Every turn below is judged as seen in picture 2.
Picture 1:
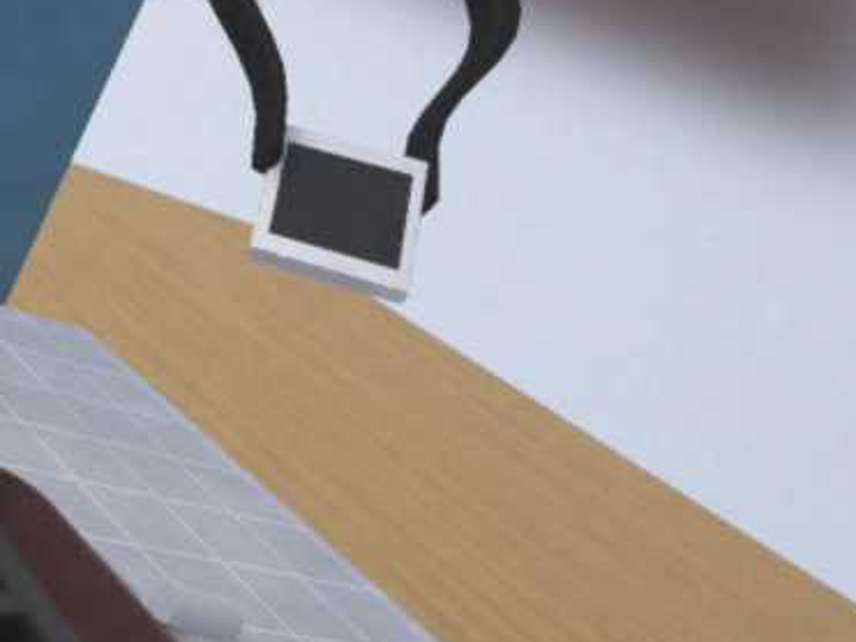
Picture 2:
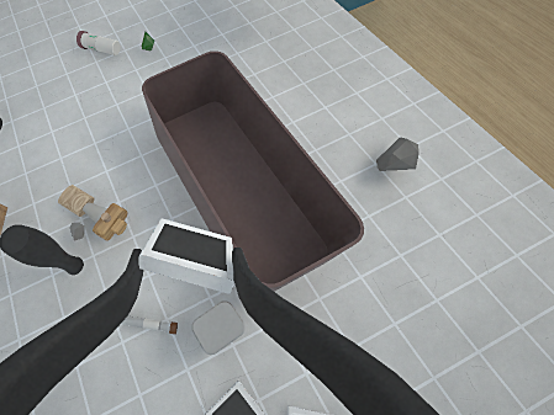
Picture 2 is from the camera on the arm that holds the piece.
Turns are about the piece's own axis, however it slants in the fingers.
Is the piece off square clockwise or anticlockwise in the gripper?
Clockwise
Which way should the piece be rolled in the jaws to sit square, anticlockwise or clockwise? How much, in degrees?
Anticlockwise, 15 degrees
